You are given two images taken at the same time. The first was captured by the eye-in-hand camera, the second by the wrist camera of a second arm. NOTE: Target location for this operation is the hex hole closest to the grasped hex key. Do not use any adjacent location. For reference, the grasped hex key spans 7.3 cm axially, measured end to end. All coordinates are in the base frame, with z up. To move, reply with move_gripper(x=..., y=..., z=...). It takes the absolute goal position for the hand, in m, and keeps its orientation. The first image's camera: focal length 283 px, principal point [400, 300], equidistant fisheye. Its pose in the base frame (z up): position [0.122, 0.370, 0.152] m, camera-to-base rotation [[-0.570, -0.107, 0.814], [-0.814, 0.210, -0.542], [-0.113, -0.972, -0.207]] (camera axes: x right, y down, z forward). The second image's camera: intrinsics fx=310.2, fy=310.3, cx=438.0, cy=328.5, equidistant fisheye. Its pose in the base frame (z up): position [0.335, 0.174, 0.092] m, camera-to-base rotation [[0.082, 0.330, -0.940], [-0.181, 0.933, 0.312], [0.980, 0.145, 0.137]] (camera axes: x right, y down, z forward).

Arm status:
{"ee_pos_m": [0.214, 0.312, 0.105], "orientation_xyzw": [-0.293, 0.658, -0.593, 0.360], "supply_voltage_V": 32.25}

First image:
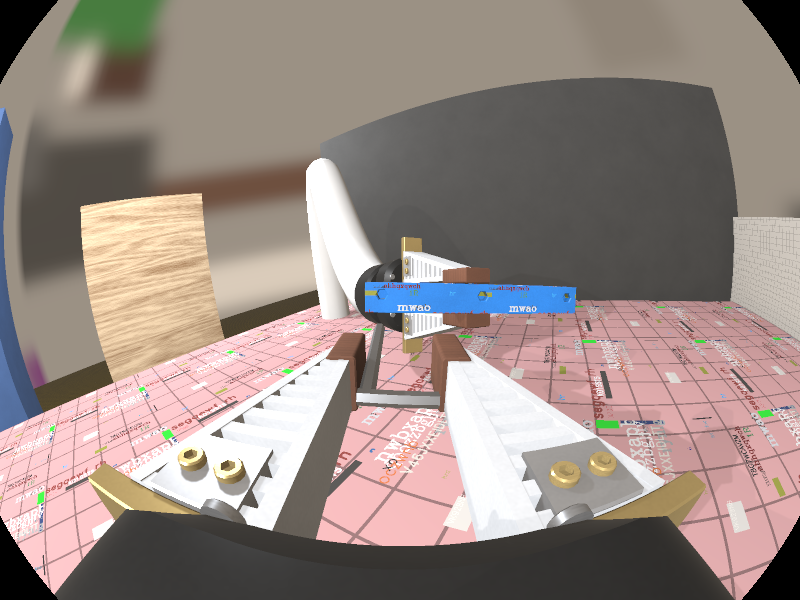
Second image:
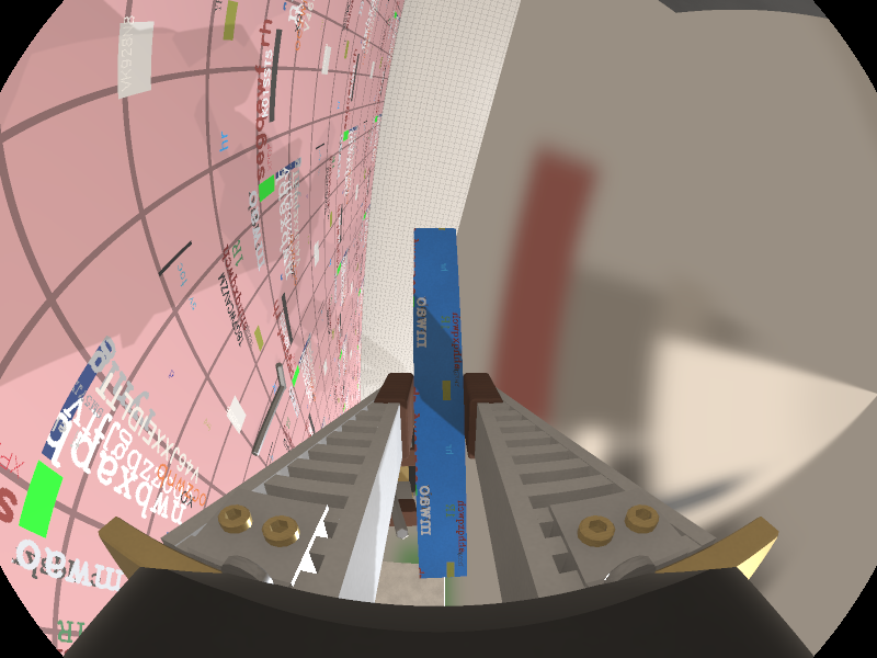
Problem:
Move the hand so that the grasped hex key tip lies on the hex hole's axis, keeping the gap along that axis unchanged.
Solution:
move_gripper(x=0.214, y=0.309, z=0.123)
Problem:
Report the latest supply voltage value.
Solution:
32.25 V
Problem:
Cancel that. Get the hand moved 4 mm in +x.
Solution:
move_gripper(x=0.218, y=0.312, z=0.105)
